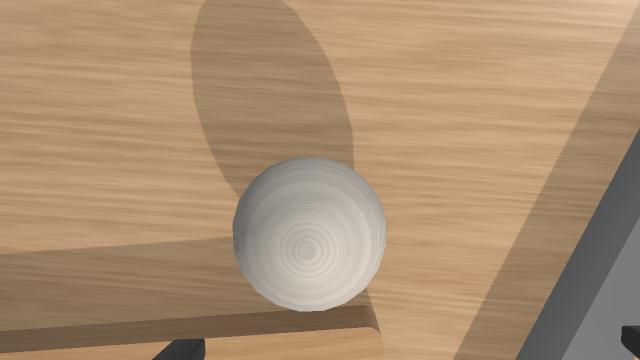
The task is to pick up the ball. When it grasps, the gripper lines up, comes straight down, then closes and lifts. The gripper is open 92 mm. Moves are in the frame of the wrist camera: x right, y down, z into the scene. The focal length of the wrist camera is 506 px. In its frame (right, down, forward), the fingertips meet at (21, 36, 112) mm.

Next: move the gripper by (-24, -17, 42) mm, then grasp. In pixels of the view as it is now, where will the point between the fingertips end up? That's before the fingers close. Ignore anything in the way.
(309, 242)

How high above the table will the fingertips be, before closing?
25 mm

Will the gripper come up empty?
No.
